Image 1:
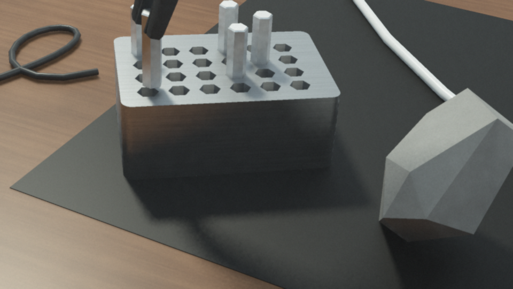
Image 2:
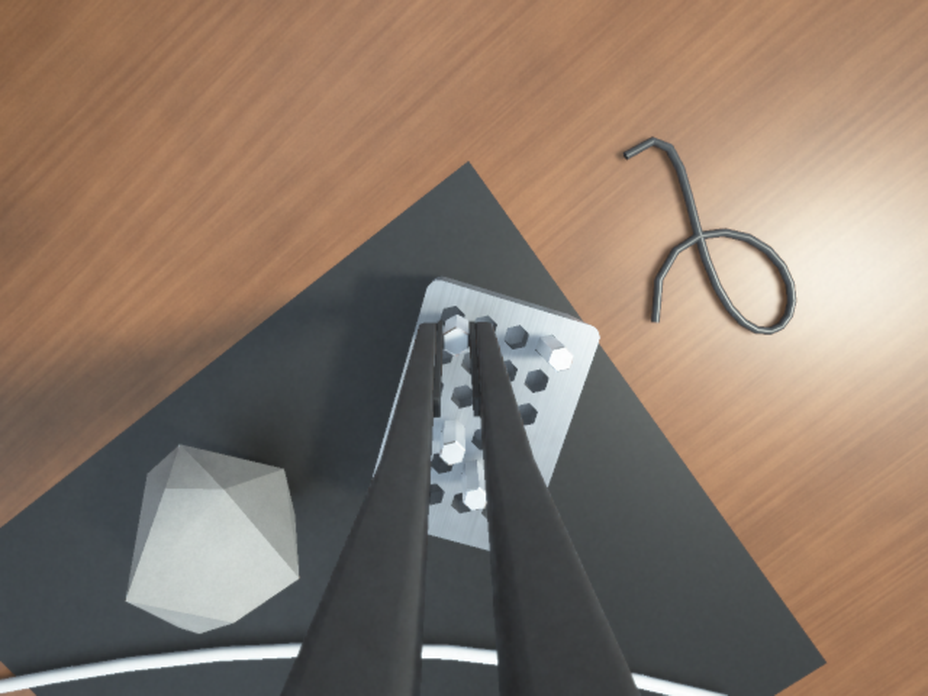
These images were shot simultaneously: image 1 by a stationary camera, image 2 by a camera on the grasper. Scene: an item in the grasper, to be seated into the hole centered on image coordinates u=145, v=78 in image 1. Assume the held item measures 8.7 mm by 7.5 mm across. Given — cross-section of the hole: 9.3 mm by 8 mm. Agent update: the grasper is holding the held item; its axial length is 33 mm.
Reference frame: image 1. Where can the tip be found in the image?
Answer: (152, 84)
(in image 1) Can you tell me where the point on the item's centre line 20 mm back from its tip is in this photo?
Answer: (152, 41)
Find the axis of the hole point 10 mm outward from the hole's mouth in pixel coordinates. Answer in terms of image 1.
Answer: (145, 57)
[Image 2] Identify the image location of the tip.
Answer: (457, 326)
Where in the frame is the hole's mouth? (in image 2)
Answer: (484, 327)
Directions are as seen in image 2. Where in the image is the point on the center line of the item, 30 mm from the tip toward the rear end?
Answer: (456, 340)
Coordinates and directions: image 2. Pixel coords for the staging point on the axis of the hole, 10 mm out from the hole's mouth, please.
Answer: (486, 331)
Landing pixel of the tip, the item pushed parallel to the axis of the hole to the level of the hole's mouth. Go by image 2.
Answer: (457, 325)
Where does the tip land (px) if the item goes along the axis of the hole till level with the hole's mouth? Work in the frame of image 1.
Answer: (152, 88)
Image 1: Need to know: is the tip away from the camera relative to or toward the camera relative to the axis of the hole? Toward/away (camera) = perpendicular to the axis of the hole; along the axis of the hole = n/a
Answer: Toward
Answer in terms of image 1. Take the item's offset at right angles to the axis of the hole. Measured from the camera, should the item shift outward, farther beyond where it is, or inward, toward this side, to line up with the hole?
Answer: Outward
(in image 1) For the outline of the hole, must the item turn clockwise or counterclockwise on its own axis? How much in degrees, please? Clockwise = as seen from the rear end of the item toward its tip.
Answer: Clockwise, 17.2°
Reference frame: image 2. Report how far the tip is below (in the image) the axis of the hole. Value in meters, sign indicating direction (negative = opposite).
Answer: -0.001
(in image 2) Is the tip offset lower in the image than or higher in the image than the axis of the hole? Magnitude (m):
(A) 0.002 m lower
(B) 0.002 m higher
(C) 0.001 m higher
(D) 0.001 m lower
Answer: C
